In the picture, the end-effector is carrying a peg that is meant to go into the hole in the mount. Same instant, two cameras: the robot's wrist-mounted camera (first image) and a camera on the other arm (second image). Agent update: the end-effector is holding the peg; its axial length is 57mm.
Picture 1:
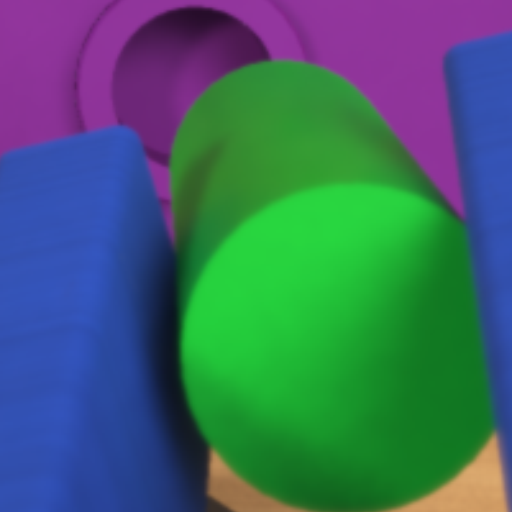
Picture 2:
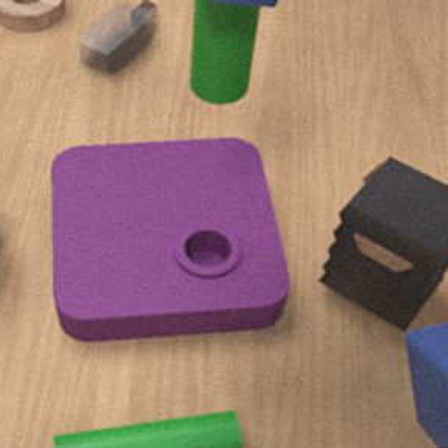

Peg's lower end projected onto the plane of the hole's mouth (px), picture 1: (213, 82)
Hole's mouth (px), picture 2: (207, 248)
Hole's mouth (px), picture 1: (194, 89)
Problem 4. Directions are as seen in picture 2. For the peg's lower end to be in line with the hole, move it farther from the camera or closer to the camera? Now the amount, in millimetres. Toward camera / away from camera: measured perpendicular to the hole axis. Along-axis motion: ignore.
Closer, 1.9 mm
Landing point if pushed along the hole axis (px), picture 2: (206, 243)
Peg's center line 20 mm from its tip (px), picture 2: (225, 18)
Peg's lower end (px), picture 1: (281, 171)
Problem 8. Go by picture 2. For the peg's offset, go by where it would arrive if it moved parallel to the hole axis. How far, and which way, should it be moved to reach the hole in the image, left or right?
0.8 mm right
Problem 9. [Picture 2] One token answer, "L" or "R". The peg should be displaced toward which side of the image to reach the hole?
R
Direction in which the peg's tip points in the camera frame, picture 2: [-0.03, 0.47, 0.88]
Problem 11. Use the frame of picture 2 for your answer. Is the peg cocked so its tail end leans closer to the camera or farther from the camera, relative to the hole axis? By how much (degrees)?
Closer, 3 degrees
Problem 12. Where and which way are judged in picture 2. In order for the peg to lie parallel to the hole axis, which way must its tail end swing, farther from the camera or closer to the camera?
Farther
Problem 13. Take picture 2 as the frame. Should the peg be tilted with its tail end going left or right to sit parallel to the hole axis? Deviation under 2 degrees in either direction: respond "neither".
neither
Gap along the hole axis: 67.3 mm
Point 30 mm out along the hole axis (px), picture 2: (213, 187)
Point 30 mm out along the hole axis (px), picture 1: (217, 122)
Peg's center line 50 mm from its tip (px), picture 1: (338, 318)
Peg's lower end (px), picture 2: (219, 83)
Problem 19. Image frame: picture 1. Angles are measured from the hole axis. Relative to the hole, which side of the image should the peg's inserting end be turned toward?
Left
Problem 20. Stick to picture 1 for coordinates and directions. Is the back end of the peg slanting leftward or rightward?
It slants leftward.
